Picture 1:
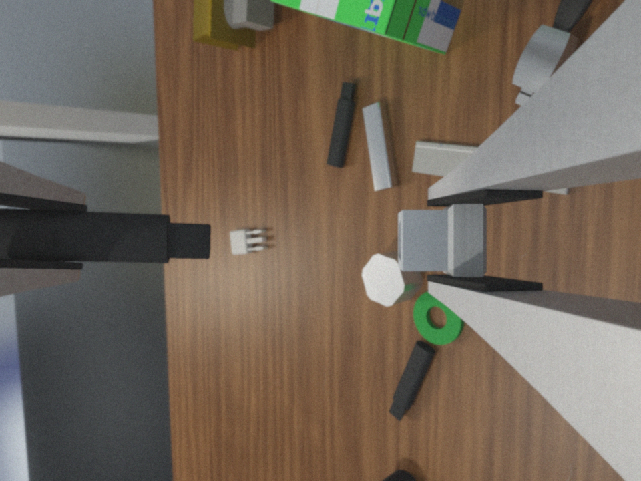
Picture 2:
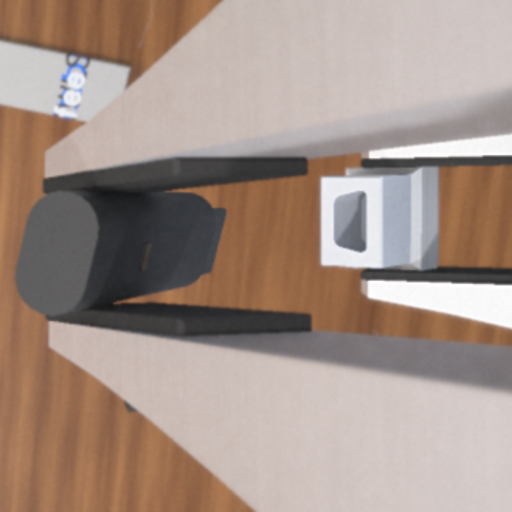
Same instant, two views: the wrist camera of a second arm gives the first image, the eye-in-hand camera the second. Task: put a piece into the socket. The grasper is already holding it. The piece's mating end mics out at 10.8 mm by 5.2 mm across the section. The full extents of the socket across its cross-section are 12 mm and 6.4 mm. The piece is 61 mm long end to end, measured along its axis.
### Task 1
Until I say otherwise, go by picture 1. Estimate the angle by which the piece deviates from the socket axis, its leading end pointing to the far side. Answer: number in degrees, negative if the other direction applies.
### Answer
+15
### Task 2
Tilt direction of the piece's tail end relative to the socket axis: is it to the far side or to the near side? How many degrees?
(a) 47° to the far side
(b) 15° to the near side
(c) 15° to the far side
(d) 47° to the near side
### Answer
b
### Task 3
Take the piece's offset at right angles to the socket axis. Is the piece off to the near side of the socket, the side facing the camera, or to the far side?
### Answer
near
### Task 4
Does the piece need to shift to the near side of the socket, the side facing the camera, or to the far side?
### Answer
far
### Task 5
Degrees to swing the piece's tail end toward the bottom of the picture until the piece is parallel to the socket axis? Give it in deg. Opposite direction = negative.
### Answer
+2
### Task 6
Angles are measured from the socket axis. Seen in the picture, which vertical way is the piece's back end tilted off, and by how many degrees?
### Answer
Up, 2°
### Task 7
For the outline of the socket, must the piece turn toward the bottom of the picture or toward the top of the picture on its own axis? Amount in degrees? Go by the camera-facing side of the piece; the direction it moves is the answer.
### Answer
up, 14°
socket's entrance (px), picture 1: x=399, y=240
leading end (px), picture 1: x=210, y=240
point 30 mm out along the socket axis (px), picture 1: x=300, y=240
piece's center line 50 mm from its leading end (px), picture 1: x=31, y=234
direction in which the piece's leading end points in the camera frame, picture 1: [0.98, 0.03, 0.18]
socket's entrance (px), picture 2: x=350, y=221
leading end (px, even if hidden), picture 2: x=204, y=237
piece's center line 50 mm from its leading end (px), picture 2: x=90, y=249
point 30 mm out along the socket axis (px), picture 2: x=273, y=229
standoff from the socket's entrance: 57.4 mm
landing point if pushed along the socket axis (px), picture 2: x=364, y=221
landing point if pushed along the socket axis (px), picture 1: x=400, y=240
